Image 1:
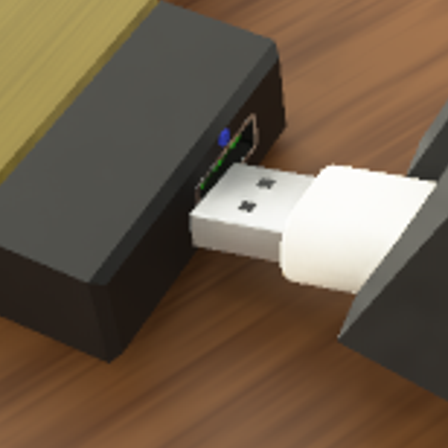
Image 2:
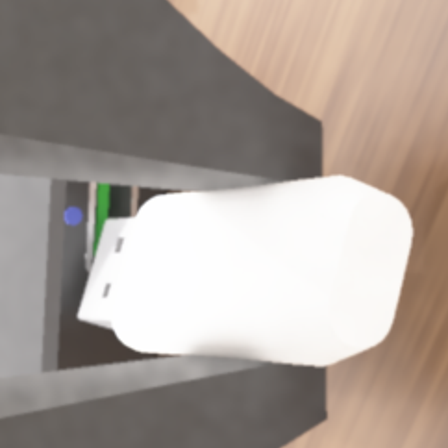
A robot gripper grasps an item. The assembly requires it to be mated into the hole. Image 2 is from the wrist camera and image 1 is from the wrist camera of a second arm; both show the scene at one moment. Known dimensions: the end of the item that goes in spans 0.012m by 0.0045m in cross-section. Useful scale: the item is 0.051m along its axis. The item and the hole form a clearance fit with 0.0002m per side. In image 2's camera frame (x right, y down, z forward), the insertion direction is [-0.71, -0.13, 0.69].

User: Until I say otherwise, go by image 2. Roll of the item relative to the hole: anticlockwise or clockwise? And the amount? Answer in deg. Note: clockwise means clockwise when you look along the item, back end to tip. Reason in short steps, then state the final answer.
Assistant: Across its tip, its midline runs from (94, 323) to (122, 225)
Matched to the hole, that would run from (109, 325) to (107, 222)
So it's rolled about 18° clockwise
So: 18 degrees clockwise

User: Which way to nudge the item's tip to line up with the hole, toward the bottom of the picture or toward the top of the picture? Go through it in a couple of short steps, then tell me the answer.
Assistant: Tip at (108, 274), hole at (112, 216)
Gap along the axis ≈ 2.1 mm
Pushed straight in, it lands at (99, 271)
Its miss has a component of 56.9 px toward the bottom of the picture
Scale that way ≈ 8.49 px/mm
Offset = 56.9 / 8.49 = 6.7 mm
So: Up

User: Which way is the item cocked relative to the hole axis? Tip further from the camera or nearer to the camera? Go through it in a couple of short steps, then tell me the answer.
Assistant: Tip at (108, 274)
50 mm back along its center line: (363, 269)
If it were straight, that would be at (403, 348)
The difference has a component of 50.6 px nearer to the camera
At about 8.16 px/mm, that's 50.6 / 8.16 = 6.2 mm
Its back end leans asin(6.2 / 50) = 7° that way, so its tip points further from the camera
So: Further

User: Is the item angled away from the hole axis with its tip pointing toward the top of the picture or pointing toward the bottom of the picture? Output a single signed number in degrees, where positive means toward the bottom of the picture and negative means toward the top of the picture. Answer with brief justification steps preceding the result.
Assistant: Tip at (108, 274)
50 mm back along its center line: (363, 269)
If it were straight, that would be at (403, 348)
The difference has a component of 68.5 px toward the top of the picture
At about 11.32 px/mm, that's 68.5 / 11.32 = 6.1 mm
Its back end leans asin(6.1 / 50) = 7° that way, so its tip points toward the bottom of the picture
So: 7

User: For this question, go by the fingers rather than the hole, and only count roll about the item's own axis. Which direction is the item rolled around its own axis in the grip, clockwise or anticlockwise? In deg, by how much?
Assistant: 18 degrees clockwise
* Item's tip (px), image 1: (212, 203)
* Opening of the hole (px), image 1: (227, 165)
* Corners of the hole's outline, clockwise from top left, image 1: (251, 117), (254, 143), (202, 215), (198, 189)
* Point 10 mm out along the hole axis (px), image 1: (299, 193)
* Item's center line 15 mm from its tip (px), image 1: (332, 225)
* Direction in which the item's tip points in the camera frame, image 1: [-0.96, -0.14, 0.26]
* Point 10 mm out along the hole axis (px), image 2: (159, 225)
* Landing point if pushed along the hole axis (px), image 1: (197, 196)

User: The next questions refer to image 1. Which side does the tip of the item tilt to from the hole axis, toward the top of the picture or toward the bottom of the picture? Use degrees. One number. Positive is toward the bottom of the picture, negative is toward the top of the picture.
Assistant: 10

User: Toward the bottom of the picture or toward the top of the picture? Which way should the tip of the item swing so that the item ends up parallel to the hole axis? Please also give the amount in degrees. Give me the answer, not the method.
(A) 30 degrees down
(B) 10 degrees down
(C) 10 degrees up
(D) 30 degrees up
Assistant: C
